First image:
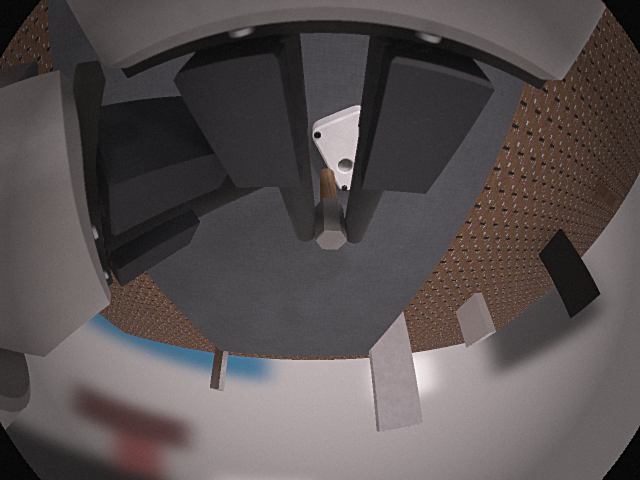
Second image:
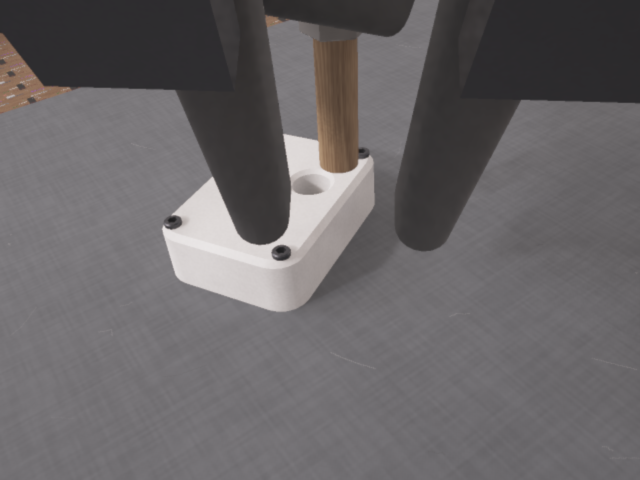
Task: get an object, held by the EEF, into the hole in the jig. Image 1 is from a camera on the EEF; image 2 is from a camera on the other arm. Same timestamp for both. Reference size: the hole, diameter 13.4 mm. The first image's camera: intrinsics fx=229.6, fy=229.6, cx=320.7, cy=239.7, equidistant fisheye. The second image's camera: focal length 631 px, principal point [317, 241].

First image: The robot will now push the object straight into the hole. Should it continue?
No. Move the object 16.8 mm right and 3.6 mm away from the camera. Then push it straight in.
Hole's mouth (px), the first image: [345, 166]
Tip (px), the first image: [327, 174]
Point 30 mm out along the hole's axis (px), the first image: [349, 184]
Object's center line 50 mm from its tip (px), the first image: [329, 214]
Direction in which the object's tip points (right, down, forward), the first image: [-0.02, -0.75, 0.66]
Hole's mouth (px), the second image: [311, 181]
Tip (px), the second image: [338, 162]
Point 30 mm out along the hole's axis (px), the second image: [303, 102]
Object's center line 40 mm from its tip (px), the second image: [335, 37]
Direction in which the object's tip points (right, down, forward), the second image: [0.05, 0.78, 0.63]
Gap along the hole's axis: 15.6 mm
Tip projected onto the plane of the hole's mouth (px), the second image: [341, 203]
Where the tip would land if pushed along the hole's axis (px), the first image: [326, 165]
